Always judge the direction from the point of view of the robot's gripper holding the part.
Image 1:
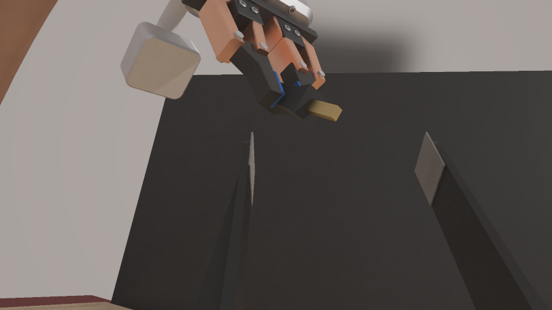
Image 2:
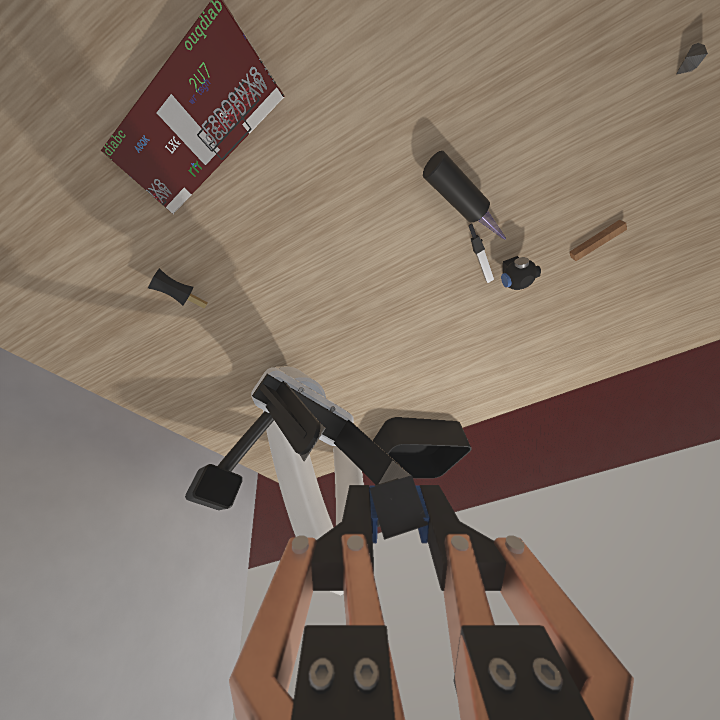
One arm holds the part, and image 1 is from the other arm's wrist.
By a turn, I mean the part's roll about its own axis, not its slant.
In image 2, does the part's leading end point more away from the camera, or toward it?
away
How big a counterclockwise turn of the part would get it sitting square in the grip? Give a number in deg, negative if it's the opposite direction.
-16
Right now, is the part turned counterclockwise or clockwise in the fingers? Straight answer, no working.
counterclockwise
